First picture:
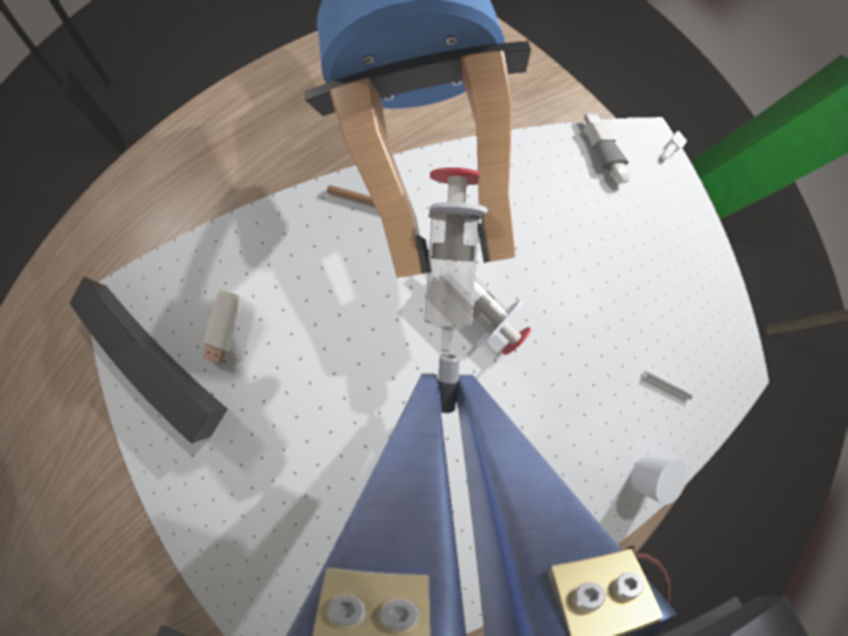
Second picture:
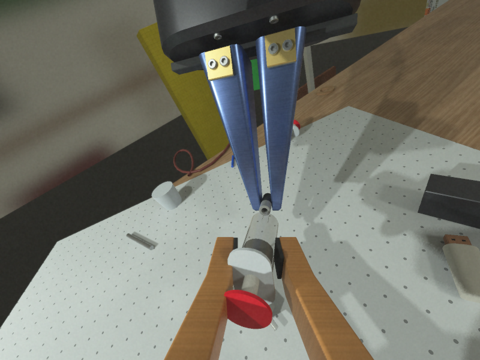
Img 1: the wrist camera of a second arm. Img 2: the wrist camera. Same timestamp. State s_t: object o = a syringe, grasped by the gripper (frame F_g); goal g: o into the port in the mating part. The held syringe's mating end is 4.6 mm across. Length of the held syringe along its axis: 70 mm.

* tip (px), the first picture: (445, 350)
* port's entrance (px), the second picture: (264, 210)
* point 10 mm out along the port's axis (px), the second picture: (262, 217)
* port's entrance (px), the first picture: (449, 356)
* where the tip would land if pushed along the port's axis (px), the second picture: (267, 212)
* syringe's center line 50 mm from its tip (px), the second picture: (253, 270)
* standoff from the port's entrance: 2 mm
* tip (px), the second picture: (266, 213)
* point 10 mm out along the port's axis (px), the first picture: (451, 332)

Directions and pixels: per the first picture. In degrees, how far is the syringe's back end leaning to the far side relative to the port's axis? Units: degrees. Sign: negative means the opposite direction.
+5

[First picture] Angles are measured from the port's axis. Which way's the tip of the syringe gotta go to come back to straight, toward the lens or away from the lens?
Away
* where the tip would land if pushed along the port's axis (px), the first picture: (445, 355)

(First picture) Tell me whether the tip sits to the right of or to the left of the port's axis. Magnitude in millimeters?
left, 2 mm

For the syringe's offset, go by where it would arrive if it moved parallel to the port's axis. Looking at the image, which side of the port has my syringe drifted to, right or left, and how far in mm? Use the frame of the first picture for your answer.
Left, 2 mm

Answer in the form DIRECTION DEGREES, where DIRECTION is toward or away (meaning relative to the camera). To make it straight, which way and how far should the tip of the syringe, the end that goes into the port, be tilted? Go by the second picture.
away 5

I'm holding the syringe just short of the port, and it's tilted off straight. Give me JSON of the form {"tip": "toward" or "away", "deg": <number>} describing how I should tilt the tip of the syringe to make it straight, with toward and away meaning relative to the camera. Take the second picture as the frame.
{"tip": "away", "deg": 5}
